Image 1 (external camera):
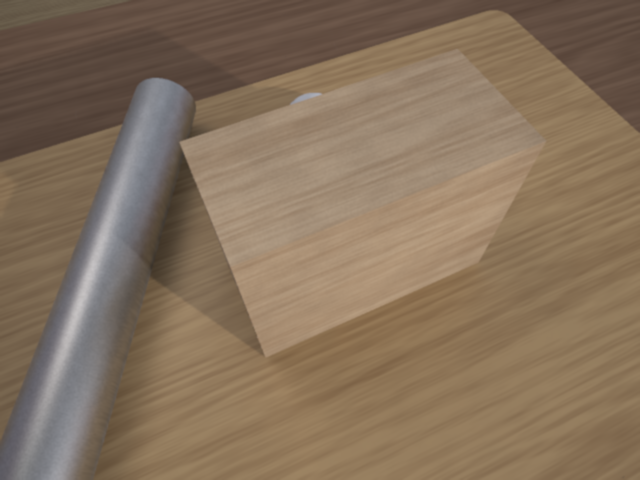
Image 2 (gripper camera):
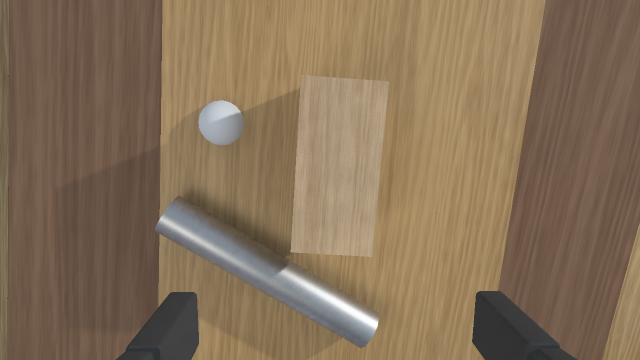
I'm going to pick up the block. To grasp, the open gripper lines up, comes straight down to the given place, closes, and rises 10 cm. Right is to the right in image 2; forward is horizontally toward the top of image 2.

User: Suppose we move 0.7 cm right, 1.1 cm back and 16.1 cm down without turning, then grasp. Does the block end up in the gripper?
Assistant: Yes.

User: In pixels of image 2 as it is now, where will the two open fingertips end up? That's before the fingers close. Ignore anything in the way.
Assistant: (269, 222) and (393, 222)

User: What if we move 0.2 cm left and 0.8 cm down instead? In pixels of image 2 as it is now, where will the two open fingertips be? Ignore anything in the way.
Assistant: (198, 308) and (459, 307)

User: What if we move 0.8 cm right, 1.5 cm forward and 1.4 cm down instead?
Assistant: (228, 261) and (479, 261)

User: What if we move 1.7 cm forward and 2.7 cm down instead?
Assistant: (215, 244) and (448, 244)

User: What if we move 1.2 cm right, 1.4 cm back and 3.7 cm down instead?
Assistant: (250, 303) and (462, 302)
